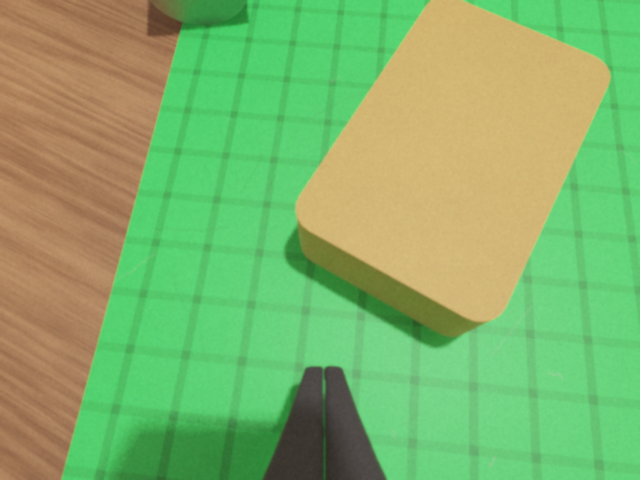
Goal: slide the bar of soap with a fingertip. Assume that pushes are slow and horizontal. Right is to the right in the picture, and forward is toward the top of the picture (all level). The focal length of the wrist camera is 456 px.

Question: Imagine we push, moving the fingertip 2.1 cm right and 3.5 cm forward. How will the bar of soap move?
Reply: It slides along with almost no turn.

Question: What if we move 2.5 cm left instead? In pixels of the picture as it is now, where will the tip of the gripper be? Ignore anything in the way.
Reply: (221, 377)

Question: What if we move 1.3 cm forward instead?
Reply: (323, 324)
